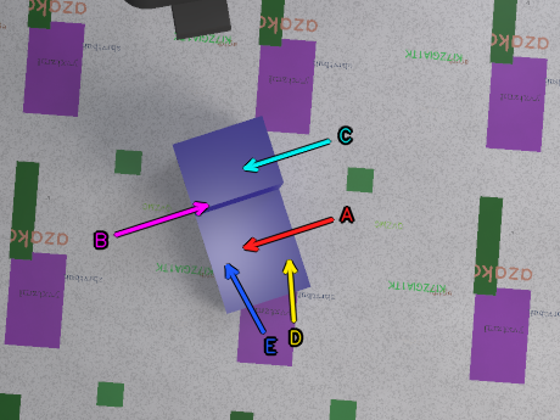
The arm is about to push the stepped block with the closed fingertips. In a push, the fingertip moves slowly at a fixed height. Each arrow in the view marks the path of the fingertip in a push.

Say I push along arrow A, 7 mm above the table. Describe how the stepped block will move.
It slides, and turns clockwise by about 35° (seen from above).
